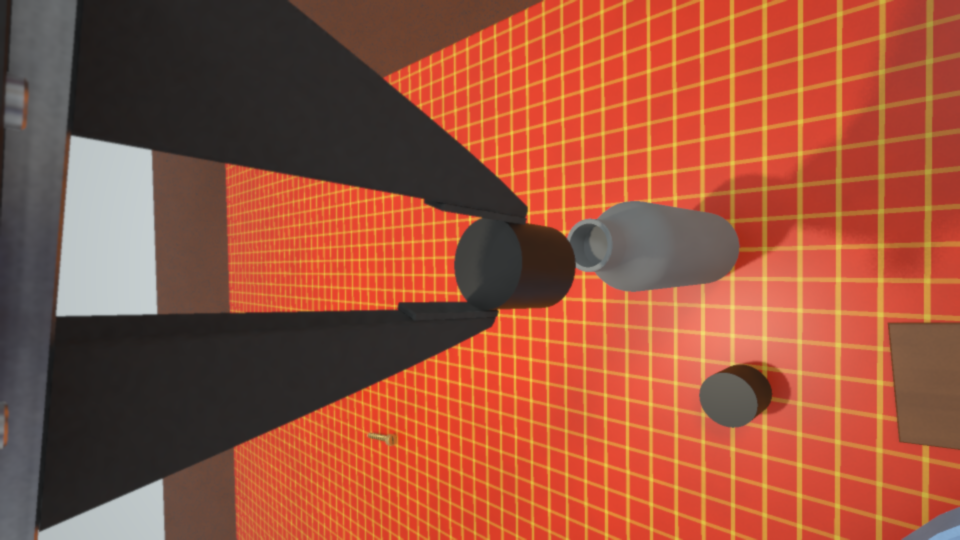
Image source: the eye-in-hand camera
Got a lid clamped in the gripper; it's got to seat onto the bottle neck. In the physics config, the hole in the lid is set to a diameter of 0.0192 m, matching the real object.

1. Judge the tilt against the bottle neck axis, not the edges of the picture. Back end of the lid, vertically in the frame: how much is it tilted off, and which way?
3°, up
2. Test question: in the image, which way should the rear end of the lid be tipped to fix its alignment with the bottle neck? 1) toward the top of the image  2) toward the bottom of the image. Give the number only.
2
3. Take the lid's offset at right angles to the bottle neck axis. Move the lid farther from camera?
Yes
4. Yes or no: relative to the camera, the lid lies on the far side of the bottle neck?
No
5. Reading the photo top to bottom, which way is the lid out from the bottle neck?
Toward the bottom
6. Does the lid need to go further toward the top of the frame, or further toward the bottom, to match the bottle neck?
Further toward the top
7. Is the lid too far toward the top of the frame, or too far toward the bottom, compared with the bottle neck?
Too far toward the bottom
